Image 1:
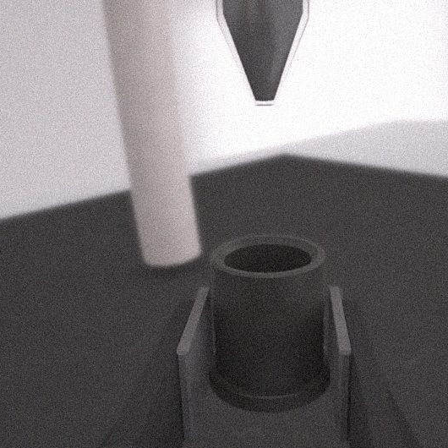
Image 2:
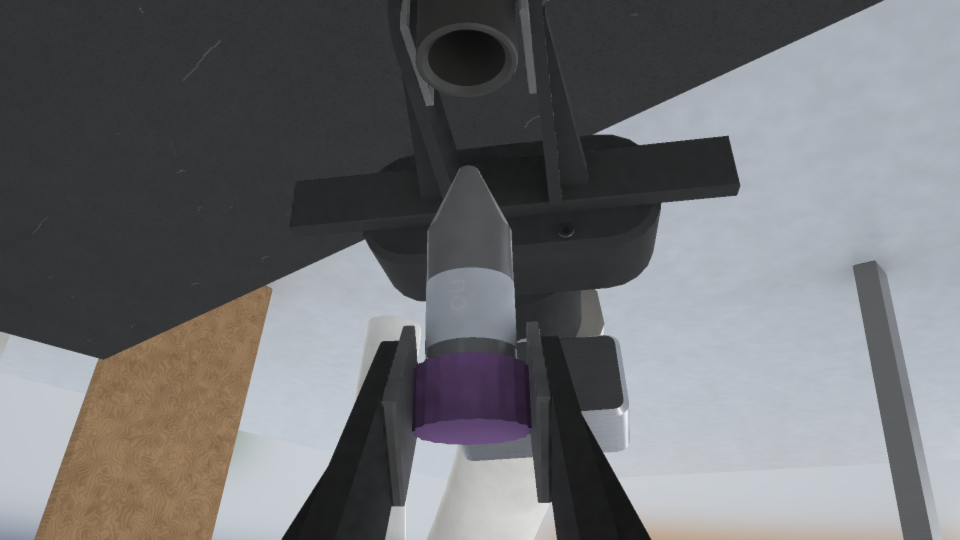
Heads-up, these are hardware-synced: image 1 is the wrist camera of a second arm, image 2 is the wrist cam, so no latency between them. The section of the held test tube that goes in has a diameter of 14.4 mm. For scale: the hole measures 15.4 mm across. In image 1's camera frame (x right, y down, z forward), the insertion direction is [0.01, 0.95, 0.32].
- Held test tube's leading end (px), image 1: (264, 105)
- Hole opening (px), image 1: (267, 252)
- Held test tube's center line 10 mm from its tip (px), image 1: (263, 39)
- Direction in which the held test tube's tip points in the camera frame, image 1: [0.01, 0.95, 0.32]
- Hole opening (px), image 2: (466, 63)
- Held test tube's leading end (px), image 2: (468, 171)
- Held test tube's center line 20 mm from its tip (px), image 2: (470, 270)
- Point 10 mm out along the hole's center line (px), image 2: (467, 103)
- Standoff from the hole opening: 25.5 mm
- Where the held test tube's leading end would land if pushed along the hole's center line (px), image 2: (466, 63)
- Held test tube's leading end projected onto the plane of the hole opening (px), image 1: (267, 252)
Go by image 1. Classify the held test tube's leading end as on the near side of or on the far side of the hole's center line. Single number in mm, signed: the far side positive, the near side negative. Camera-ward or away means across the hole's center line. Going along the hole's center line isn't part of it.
0.0
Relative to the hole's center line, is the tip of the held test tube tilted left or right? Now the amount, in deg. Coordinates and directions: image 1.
0.0 degrees
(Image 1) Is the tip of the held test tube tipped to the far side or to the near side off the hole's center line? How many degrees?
0.0 degrees
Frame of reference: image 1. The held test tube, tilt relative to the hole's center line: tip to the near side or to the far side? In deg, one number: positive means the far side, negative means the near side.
0.0
